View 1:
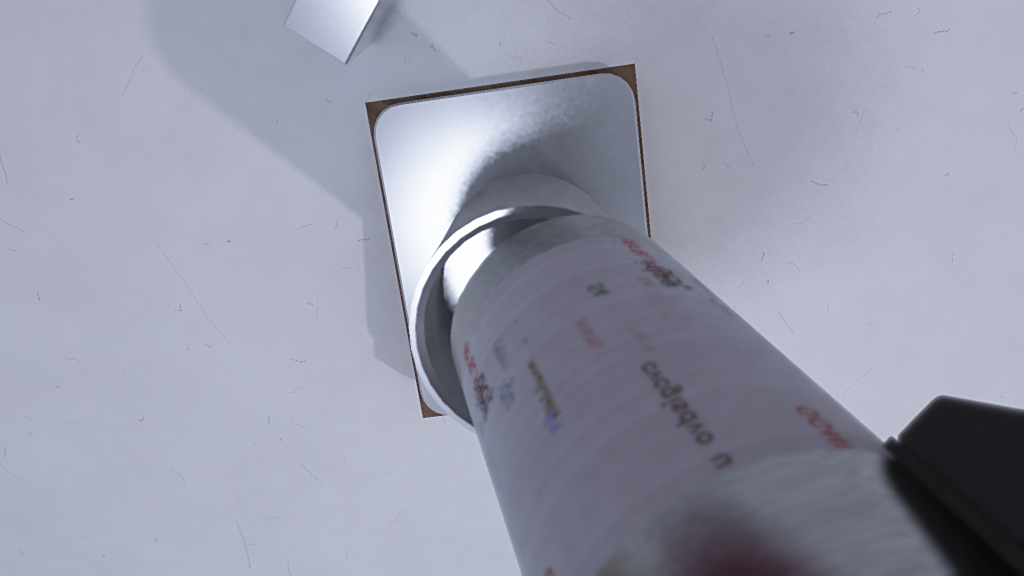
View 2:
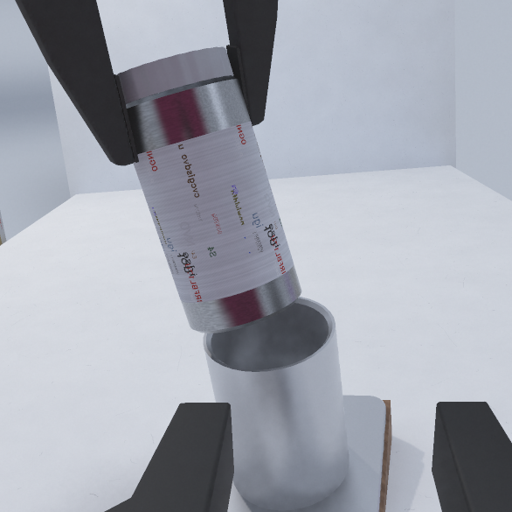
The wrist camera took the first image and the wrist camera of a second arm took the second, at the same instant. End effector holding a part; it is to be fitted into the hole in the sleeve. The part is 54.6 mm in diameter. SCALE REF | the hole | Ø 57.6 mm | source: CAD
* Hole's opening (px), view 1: (536, 332)
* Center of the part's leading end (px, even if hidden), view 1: (566, 324)
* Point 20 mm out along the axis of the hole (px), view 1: (538, 358)
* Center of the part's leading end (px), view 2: (247, 310)
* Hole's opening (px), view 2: (269, 330)
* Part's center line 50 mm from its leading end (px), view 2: (214, 208)
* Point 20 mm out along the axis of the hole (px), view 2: (263, 295)
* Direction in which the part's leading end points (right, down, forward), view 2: [0.27, 0.94, 0.22]
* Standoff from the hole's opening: 15.3 mm
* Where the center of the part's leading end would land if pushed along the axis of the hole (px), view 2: (251, 337)
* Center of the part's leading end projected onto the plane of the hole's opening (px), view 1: (562, 306)
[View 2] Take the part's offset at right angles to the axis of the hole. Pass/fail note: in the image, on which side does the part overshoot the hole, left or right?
Left
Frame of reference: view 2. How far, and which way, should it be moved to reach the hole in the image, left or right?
8.8 mm right
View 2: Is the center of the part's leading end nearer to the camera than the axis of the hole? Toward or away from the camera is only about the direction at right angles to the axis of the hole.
Yes
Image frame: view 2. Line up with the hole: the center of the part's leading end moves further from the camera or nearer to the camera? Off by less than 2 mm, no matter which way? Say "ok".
Further
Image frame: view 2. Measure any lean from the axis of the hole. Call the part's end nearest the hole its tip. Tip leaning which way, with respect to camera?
Toward the camera.
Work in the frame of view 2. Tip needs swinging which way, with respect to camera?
Away from the camera.
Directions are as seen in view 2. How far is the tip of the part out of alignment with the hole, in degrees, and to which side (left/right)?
8.0 degrees, right
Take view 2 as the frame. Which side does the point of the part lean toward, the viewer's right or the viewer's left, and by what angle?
The viewer's right, 8.0°
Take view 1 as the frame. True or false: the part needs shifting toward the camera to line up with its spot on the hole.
False
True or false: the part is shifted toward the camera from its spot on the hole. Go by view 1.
True
